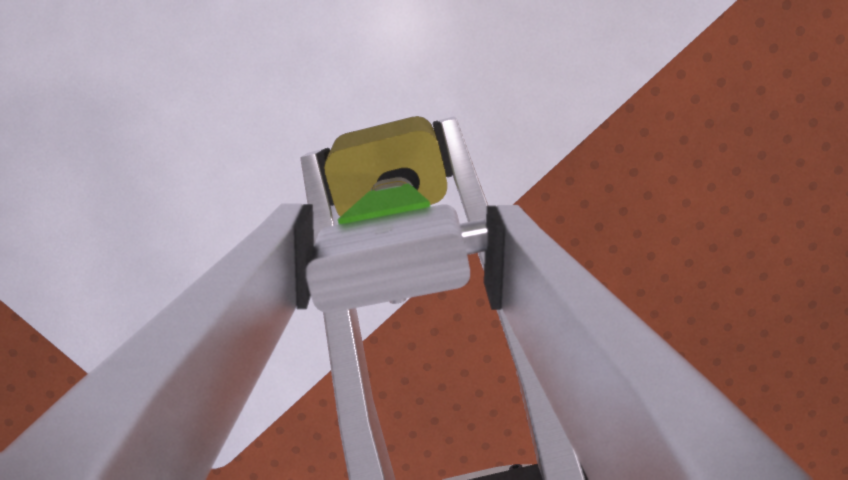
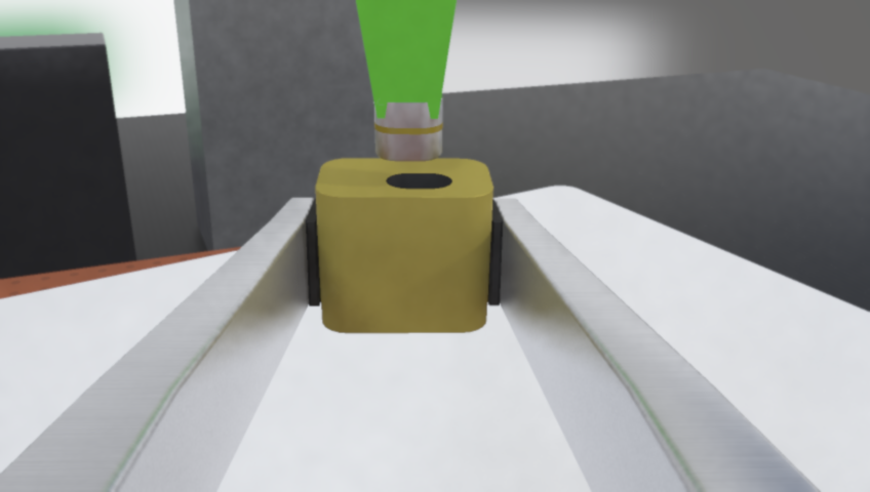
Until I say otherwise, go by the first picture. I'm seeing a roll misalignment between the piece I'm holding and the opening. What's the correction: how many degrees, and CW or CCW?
3° CCW
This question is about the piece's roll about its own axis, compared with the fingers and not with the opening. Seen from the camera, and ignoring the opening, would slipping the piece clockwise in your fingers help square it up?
Yes
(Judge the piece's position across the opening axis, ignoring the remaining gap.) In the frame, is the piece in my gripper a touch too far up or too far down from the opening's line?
down
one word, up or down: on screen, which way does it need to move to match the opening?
up
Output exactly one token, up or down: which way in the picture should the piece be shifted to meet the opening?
up
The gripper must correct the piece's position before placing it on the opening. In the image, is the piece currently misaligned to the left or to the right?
To the left
